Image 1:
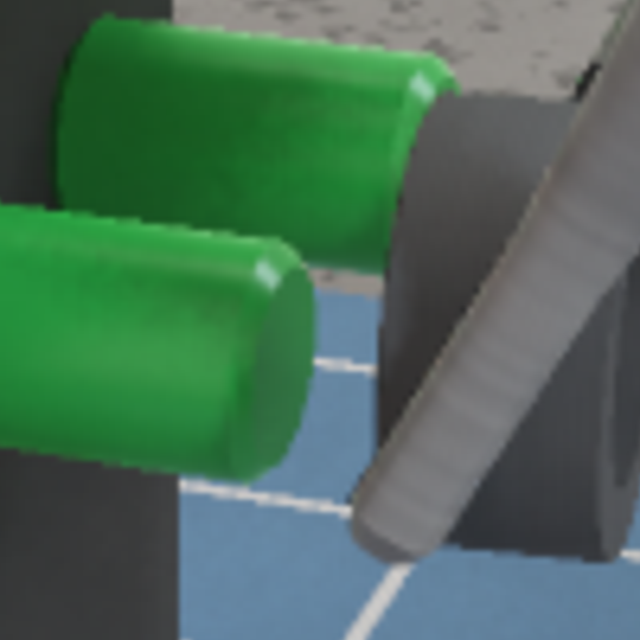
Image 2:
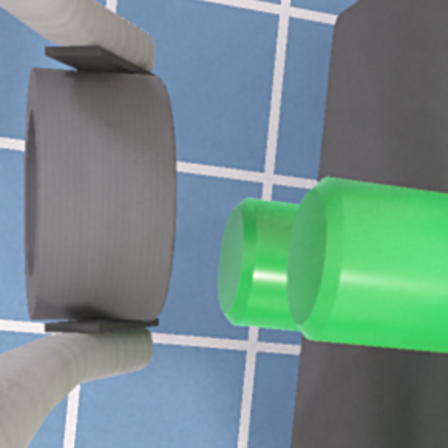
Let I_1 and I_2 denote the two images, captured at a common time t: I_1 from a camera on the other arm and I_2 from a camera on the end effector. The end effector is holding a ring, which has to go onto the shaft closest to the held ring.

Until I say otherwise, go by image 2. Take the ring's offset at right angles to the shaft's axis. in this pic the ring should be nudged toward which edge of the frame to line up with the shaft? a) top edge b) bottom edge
b

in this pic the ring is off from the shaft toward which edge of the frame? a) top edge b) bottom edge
a

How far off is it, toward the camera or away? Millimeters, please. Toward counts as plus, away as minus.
+6.0 mm

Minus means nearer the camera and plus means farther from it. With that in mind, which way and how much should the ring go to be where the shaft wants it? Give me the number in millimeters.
+6.0 mm

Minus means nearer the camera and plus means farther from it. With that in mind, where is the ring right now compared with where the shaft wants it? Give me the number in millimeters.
-6.0 mm

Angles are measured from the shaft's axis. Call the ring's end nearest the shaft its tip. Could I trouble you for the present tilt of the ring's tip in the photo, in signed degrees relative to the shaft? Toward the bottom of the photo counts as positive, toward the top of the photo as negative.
-5°

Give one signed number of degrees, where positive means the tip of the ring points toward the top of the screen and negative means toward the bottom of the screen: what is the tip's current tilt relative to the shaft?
5

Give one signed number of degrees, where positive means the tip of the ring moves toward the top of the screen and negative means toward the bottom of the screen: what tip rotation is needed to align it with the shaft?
-5
